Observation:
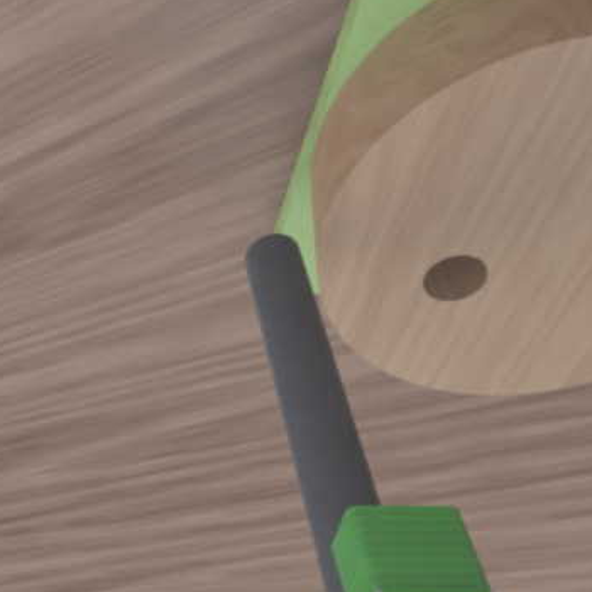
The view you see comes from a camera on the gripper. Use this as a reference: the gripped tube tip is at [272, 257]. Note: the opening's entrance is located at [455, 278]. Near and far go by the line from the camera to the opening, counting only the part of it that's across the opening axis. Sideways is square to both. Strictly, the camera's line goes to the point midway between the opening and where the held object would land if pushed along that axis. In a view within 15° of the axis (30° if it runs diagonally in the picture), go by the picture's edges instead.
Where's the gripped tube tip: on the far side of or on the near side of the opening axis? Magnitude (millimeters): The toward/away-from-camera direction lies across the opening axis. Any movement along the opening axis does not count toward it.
18.2 mm to the near side
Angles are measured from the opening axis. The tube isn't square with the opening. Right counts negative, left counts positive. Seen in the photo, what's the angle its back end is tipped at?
-8°
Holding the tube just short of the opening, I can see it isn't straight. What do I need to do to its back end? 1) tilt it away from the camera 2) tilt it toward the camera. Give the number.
1
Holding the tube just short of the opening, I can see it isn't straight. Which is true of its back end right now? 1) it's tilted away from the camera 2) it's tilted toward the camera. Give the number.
2
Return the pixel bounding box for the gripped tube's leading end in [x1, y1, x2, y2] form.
[244, 233, 300, 280]
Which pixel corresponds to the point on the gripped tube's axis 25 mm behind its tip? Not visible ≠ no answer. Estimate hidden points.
[293, 334]
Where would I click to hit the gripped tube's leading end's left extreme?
[244, 265]
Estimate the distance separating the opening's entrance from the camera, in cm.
23.2 cm
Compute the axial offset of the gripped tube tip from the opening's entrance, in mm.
4.5
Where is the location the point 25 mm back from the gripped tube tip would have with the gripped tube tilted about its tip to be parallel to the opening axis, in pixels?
[275, 345]
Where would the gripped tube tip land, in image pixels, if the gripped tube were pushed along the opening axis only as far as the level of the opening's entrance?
[271, 242]
